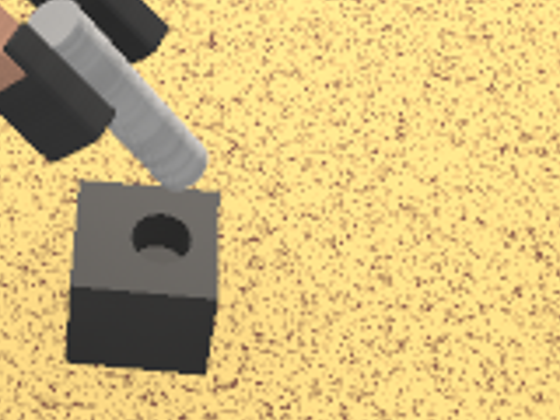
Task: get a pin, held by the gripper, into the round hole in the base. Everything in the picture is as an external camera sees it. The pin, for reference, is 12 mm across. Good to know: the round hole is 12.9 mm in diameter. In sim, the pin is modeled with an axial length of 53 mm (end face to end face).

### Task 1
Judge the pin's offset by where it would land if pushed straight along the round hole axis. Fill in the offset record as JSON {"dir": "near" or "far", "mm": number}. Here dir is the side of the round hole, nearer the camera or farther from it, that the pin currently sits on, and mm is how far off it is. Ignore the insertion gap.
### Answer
{"dir": "far", "mm": 4.8}
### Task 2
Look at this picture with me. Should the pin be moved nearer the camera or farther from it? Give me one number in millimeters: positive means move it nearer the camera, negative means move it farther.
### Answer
+4.8 mm
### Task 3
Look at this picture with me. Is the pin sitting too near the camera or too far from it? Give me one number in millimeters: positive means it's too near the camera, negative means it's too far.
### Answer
-4.8 mm
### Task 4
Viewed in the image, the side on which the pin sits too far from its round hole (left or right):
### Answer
Right
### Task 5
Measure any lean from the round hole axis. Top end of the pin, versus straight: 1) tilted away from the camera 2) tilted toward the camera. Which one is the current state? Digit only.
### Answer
2
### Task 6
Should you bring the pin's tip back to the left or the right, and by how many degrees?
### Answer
The left, 32°
